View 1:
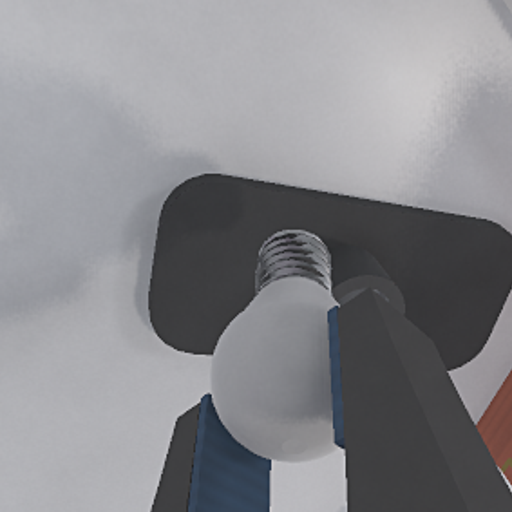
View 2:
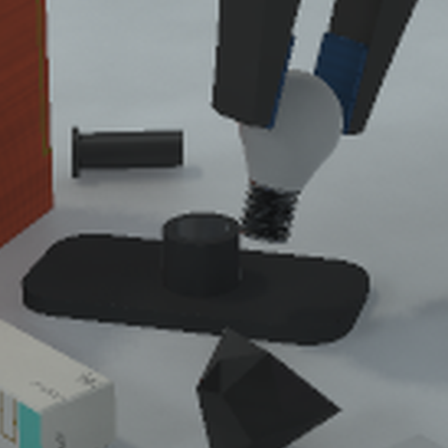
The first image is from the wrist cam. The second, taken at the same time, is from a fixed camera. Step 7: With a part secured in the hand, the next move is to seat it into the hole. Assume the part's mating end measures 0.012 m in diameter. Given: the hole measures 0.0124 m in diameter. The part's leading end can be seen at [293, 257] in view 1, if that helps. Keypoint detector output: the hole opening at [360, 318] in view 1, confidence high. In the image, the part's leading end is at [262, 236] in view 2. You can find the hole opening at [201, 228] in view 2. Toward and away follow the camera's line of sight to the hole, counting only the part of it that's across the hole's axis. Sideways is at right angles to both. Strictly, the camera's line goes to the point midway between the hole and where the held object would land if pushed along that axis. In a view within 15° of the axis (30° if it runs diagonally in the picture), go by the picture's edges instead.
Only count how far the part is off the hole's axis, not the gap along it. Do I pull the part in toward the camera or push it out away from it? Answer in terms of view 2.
Push it out away from the camera, 17 mm.
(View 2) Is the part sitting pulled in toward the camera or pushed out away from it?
Pulled in toward the camera, 17 mm.
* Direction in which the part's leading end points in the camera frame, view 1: [-0.01, -0.75, 0.66]
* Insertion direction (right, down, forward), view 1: [-0.25, -0.57, 0.79]
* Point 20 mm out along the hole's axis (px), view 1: [398, 379]
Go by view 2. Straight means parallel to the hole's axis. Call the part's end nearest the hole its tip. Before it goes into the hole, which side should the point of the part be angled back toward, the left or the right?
It should be angled back toward the right.
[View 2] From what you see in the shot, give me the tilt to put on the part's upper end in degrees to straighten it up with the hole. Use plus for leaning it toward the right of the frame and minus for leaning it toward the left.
-14°
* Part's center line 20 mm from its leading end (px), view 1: [294, 346]
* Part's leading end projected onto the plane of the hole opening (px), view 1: [286, 243]
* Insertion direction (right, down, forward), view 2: [-0.03, 0.94, 0.34]
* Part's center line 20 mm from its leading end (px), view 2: [283, 148]
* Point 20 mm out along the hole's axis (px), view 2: [200, 145]
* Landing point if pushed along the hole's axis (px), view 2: [262, 259]
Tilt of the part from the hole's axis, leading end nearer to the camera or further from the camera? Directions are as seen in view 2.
Nearer
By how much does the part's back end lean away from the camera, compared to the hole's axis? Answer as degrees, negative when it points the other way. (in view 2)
13
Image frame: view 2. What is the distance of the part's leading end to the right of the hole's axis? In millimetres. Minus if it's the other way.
13
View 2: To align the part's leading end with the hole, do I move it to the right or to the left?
Left
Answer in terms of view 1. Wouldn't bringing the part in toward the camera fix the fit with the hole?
No
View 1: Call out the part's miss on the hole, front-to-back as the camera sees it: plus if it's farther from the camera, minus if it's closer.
-21 mm
